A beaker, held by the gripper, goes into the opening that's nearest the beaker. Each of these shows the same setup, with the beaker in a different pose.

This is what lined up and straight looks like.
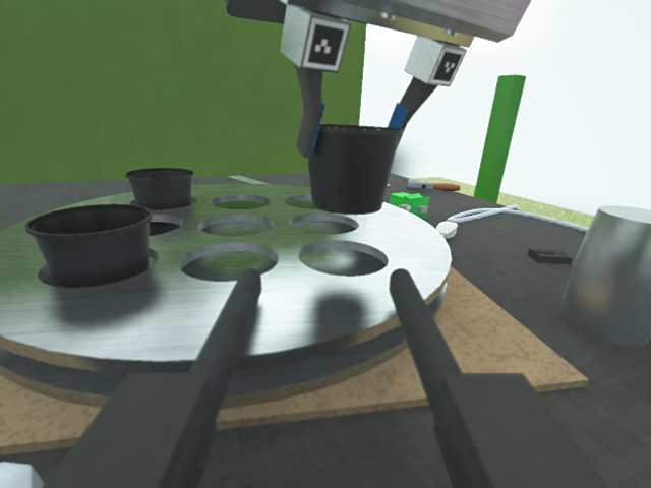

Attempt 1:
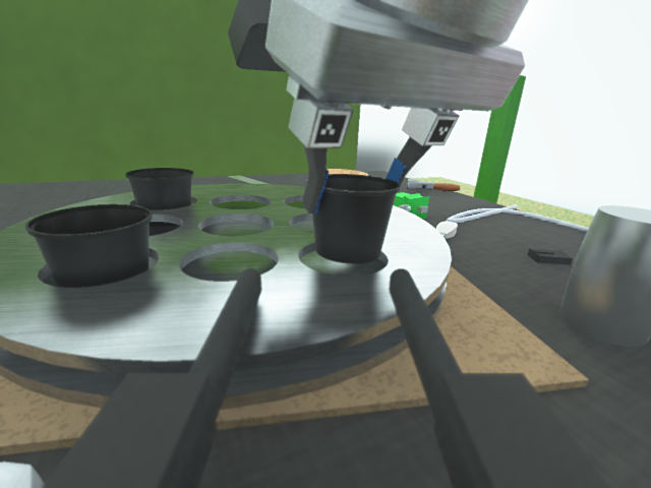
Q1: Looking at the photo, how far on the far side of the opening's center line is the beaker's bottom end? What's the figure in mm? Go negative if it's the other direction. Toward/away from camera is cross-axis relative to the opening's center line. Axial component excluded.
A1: 4.2
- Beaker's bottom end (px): (348, 250)
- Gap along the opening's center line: 1.9 mm

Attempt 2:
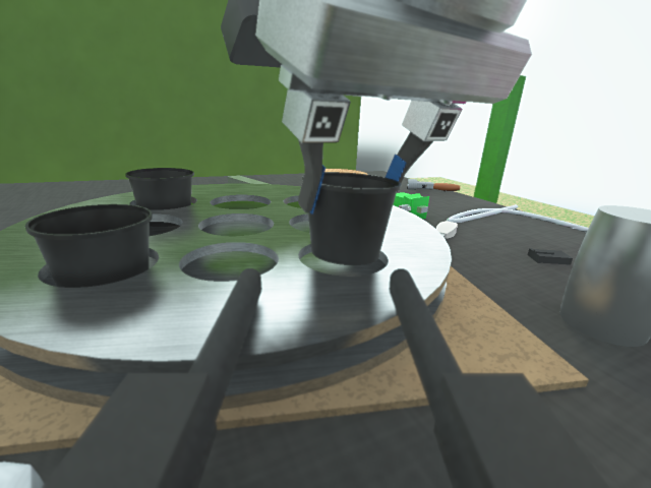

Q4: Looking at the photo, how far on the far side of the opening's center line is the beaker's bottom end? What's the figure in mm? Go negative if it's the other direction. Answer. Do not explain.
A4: -4.6
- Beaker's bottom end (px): (345, 251)
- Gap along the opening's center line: 4.5 mm

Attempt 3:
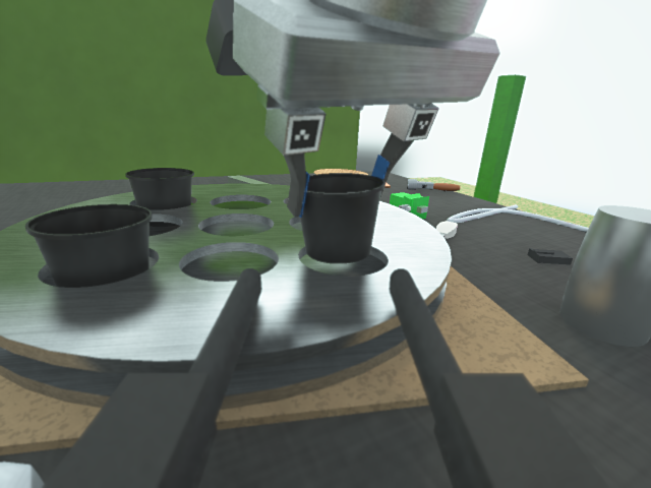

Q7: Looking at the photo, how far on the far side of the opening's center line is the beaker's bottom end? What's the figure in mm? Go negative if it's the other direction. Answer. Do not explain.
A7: 5.2
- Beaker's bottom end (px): (338, 249)
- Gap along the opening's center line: 1.5 mm

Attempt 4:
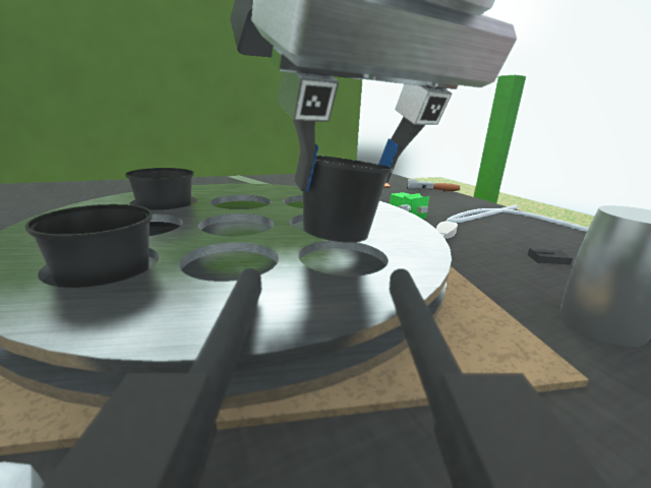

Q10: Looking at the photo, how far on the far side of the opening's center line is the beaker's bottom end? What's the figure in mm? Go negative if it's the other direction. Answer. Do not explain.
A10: 6.4
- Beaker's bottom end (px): (335, 231)
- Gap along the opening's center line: 11.9 mm

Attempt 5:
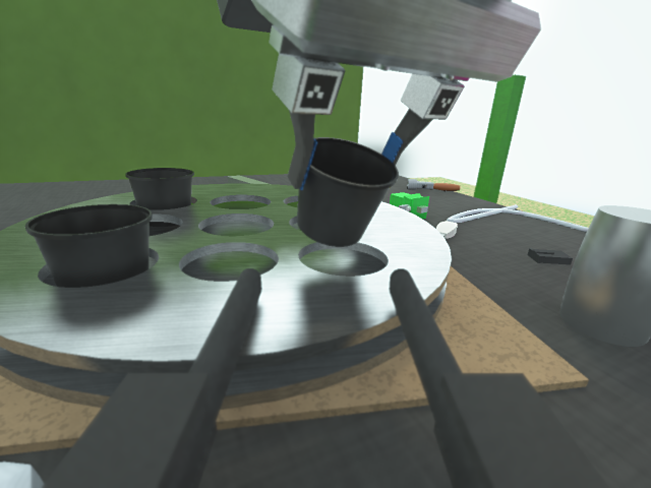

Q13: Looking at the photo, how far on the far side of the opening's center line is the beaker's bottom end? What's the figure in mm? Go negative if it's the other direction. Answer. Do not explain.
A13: 1.4
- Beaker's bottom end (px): (330, 225)
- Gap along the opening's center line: 17.3 mm

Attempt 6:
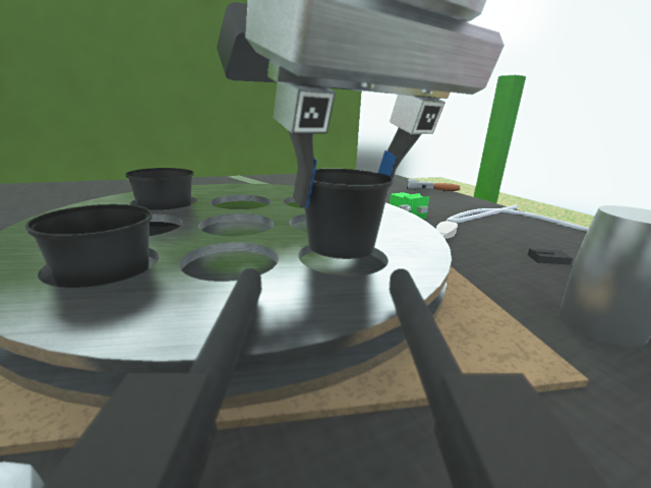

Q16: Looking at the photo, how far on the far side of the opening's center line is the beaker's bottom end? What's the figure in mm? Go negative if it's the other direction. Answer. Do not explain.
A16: 2.7
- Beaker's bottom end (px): (341, 245)
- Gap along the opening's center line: 5.0 mm

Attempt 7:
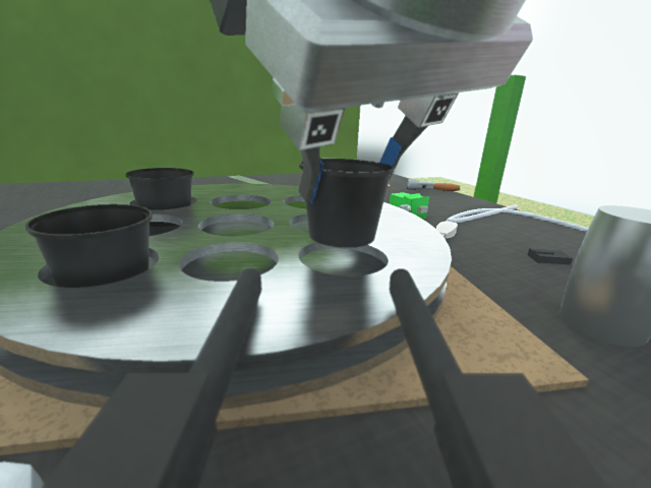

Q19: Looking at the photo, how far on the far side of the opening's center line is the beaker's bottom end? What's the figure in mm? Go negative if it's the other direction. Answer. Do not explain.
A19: 4.2
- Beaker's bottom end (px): (341, 235)
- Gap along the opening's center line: 10.7 mm
